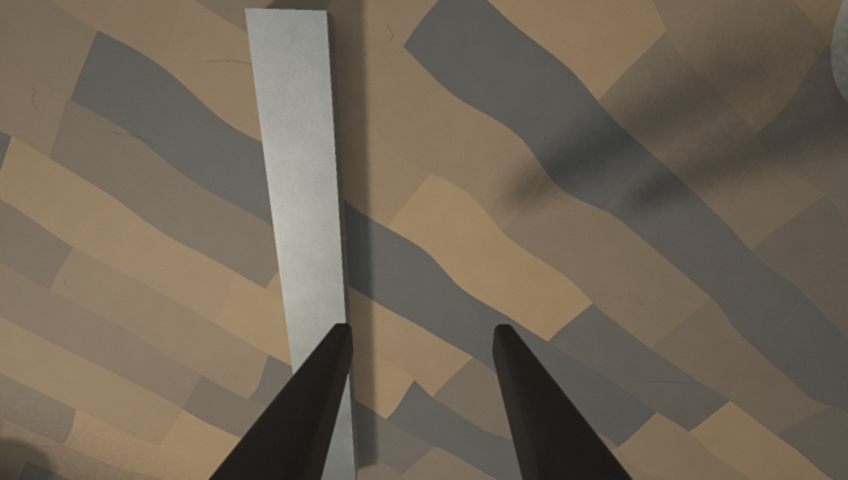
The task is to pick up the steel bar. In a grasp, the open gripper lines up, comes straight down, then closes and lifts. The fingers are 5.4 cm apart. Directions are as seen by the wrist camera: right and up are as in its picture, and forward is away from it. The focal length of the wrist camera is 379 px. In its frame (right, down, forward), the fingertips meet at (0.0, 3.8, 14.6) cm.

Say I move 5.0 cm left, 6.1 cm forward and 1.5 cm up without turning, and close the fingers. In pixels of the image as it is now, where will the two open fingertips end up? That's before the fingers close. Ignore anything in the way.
(282, 283) and (381, 284)

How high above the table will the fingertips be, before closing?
0.3 cm

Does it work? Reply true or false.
true

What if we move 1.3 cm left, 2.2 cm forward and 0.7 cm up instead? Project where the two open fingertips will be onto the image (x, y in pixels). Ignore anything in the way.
(331, 309) and (453, 310)

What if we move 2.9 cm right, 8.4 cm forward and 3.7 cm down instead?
(426, 364) and (515, 364)
